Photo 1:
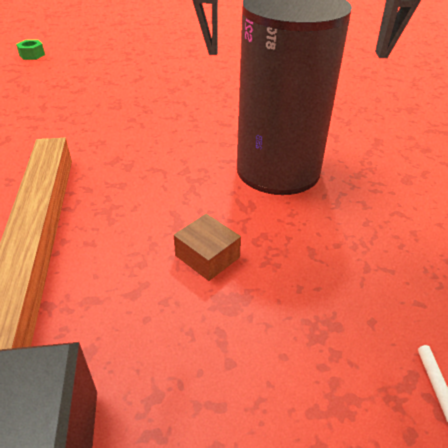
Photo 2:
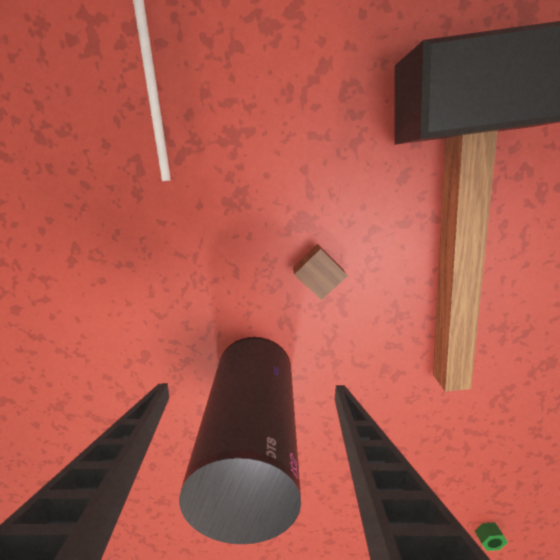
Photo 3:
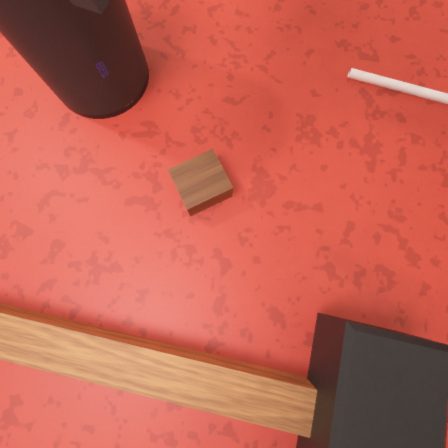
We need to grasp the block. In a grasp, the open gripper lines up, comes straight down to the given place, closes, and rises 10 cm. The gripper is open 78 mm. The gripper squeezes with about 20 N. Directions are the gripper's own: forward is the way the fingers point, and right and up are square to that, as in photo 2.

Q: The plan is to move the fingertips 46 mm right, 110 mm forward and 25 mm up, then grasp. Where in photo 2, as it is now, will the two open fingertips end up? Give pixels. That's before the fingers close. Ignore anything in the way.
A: [270, 270] and [370, 271]

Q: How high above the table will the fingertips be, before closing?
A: 10 mm

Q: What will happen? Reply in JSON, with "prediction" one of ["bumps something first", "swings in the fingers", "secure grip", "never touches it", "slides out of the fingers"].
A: {"prediction": "secure grip"}

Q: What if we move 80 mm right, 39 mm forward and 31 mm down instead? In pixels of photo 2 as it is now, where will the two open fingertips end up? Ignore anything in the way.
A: [322, 390] and [446, 392]

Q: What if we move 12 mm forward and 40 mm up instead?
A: [168, 302] and [336, 304]

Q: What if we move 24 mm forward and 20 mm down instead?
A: [186, 390] and [324, 391]

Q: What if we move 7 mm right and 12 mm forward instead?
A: [190, 375] and [344, 376]

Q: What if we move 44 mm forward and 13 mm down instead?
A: [194, 359] and [320, 361]

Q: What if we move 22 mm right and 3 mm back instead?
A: [215, 395] and [383, 396]

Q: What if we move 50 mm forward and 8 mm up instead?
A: [194, 325] and [321, 327]

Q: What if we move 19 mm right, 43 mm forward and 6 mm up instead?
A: [223, 333] and [354, 335]
